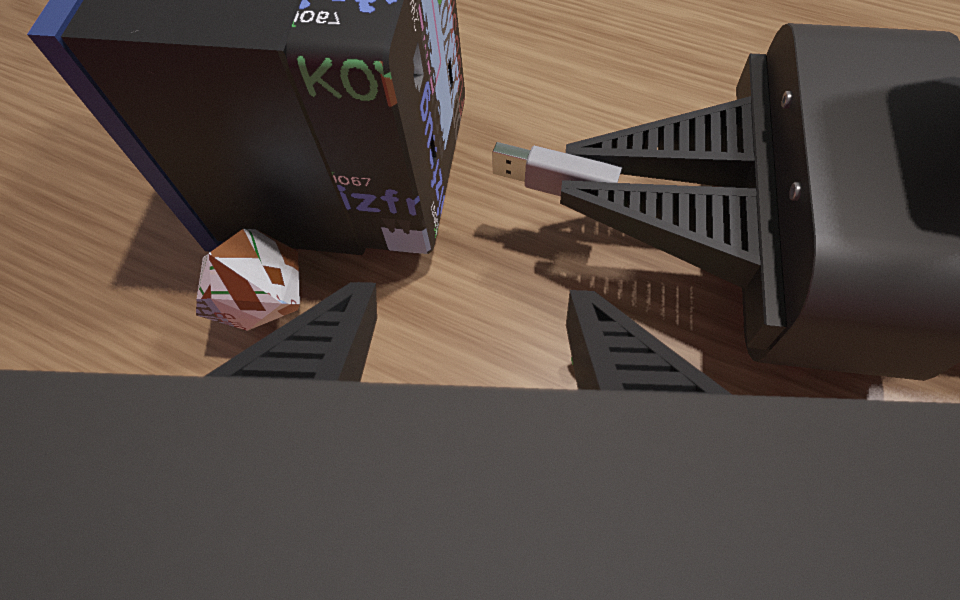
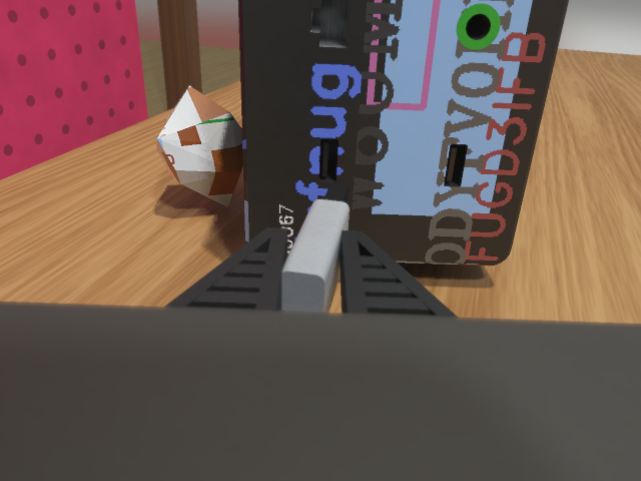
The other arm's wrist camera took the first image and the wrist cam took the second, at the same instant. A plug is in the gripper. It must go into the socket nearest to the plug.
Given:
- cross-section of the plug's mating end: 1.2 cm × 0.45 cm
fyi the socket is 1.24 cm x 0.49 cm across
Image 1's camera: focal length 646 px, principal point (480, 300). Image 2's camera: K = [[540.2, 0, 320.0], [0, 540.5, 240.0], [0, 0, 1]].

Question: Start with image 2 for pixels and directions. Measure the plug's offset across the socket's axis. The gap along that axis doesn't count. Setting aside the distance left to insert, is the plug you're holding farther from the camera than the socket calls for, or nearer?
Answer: Farther
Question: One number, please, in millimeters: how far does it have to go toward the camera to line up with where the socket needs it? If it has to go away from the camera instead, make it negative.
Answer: +4.5 mm
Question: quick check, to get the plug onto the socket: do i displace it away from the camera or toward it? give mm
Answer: toward the camera, 4.5 mm
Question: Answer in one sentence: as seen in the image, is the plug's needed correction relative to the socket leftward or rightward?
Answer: Its needed correction is leftward.
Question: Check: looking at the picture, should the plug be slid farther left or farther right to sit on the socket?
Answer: Farther left
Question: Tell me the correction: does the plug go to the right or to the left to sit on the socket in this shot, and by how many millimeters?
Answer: To the left, 2.1 millimeters
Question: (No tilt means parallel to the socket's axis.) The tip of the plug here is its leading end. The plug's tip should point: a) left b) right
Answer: a
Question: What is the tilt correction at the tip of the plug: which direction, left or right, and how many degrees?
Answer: Left, 10.5°
